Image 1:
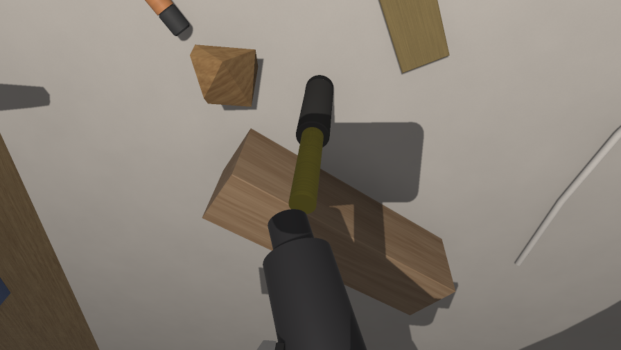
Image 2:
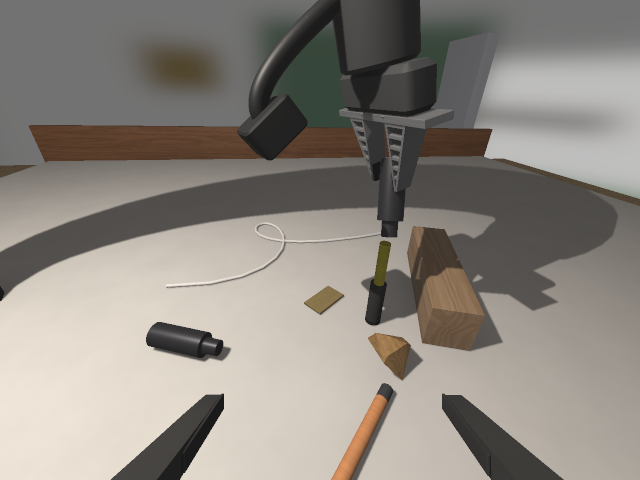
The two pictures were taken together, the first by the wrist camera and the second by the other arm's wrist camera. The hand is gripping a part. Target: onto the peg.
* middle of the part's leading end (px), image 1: (287, 221)
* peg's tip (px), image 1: (302, 204)
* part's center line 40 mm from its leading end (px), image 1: (315, 324)
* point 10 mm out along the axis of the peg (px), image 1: (299, 222)
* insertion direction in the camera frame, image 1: [0.09, -0.64, 0.76]
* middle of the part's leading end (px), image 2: (388, 236)
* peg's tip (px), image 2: (385, 243)
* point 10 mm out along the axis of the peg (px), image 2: (386, 234)
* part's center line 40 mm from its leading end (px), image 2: (391, 195)
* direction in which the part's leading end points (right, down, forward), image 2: [-0.04, 0.99, 0.12]
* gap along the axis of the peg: 10.3 mm
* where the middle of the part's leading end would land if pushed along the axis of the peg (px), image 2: (387, 245)
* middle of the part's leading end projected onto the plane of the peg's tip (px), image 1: (291, 202)

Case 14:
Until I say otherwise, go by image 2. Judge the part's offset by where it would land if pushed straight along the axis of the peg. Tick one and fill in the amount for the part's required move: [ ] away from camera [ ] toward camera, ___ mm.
Away from camera, 4.2 mm

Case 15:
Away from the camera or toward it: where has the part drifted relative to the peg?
Toward it

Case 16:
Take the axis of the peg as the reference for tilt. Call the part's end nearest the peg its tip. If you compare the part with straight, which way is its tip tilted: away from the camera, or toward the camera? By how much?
Toward the camera, 21.8 degrees

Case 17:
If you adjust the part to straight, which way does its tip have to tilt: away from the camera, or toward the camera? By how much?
Away from the camera, 21.8 degrees

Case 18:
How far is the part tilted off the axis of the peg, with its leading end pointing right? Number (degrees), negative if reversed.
5.8

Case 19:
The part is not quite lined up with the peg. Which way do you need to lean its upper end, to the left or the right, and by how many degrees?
To the right, 5.8°

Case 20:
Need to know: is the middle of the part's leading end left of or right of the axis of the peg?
right
